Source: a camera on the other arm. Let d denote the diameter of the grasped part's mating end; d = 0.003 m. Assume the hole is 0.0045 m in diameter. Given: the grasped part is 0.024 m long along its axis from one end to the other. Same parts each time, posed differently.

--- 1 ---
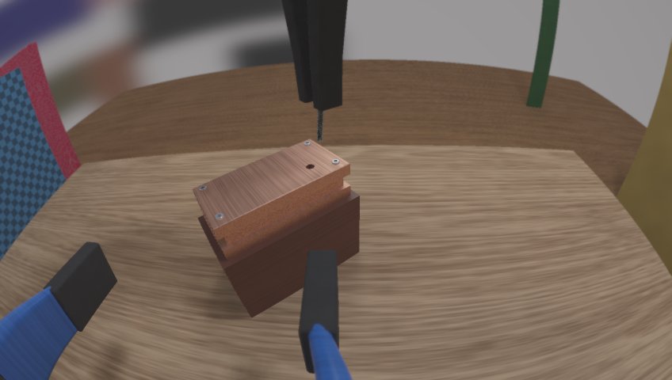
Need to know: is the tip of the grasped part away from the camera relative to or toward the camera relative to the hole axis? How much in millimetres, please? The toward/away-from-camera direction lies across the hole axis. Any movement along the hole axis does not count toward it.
away, 6.0 mm
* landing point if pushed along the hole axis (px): [321, 159]
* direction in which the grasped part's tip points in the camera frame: [-0.06, 0.83, 0.55]

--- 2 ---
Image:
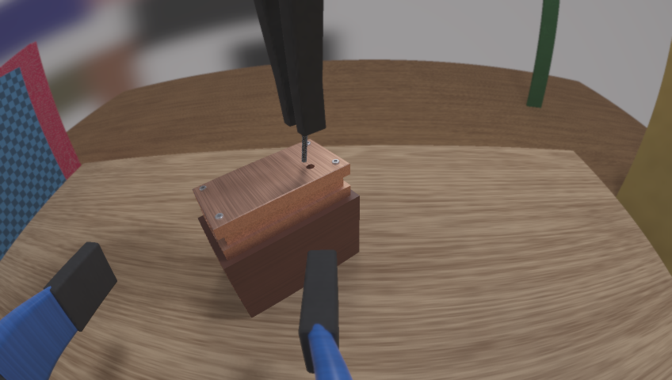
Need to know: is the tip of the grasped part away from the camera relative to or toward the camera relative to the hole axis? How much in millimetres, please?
away, 1.8 mm
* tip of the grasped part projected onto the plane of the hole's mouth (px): [304, 165]
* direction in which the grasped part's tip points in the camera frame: [-0.08, 0.82, 0.57]

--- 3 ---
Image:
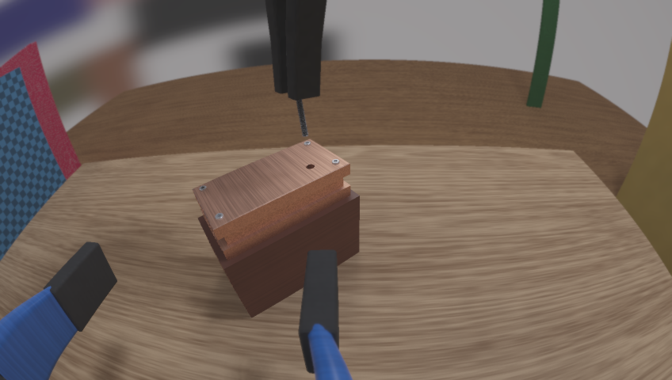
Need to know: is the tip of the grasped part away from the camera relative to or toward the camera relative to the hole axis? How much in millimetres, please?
toward, 5.9 mm
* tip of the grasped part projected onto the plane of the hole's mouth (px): [309, 172]
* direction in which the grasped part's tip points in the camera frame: [0.13, 0.85, 0.50]

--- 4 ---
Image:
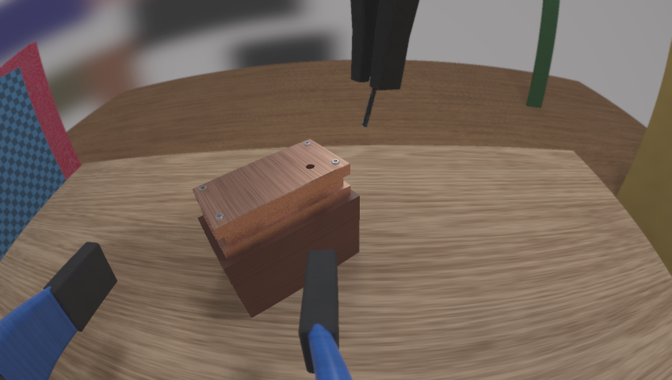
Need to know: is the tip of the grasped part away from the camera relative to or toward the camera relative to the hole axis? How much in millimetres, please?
toward, 5.6 mm
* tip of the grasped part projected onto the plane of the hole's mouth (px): [364, 169]
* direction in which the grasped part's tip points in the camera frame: [-0.23, 0.88, 0.41]

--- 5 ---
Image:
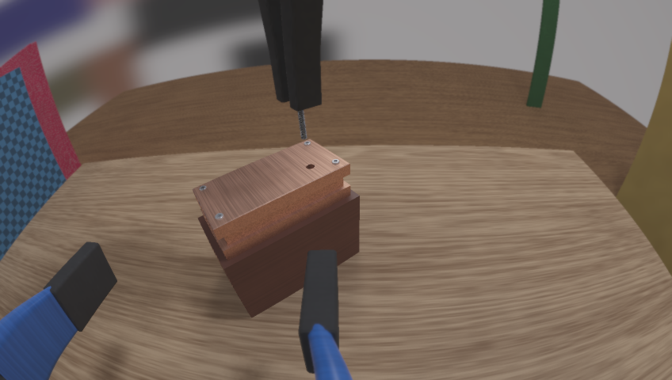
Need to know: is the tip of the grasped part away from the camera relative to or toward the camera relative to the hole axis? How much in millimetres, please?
toward, 0.6 mm
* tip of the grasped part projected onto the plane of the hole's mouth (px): [307, 167]
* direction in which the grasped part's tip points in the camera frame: [0.04, 0.70, 0.71]

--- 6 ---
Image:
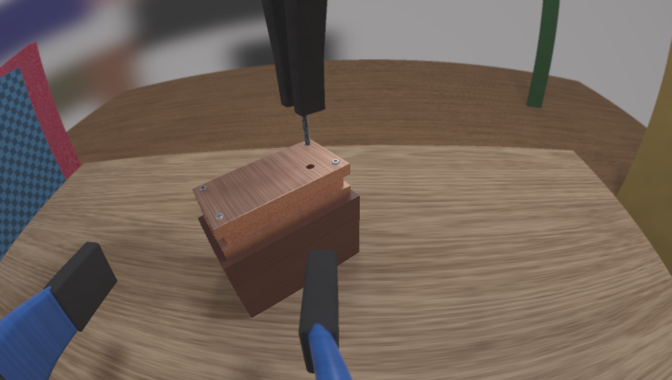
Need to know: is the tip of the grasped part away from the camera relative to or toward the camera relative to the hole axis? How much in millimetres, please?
0.0 mm
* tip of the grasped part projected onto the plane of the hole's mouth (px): [310, 166]
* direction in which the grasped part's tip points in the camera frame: [0.05, 0.79, 0.61]

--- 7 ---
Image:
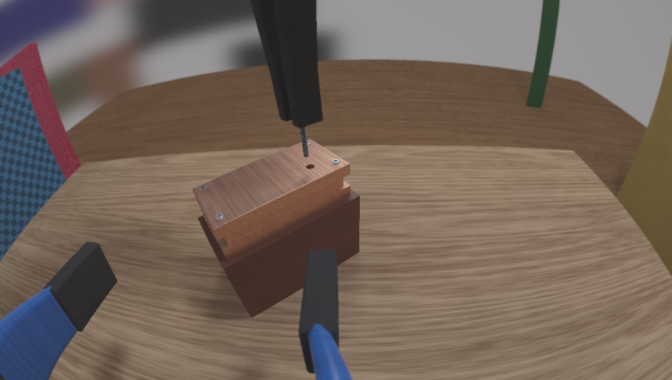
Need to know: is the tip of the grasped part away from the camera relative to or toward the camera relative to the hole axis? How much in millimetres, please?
toward, 1.7 mm
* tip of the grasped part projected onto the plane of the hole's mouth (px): [307, 168]
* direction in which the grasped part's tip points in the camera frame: [0.06, 0.78, 0.62]

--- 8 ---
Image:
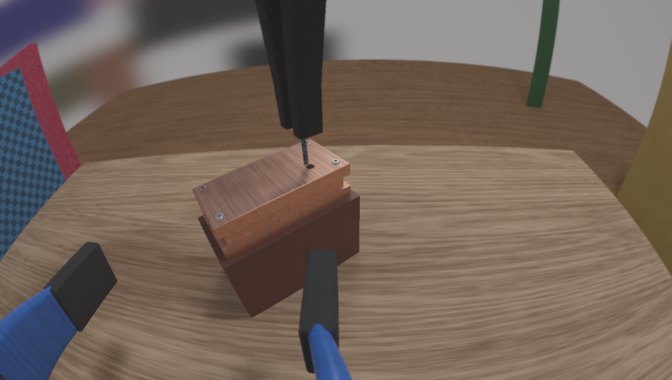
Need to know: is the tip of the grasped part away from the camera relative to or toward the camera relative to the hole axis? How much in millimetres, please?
toward, 0.2 mm
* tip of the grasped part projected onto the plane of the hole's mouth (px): [306, 167]
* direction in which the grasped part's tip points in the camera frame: [0.05, 0.79, 0.61]
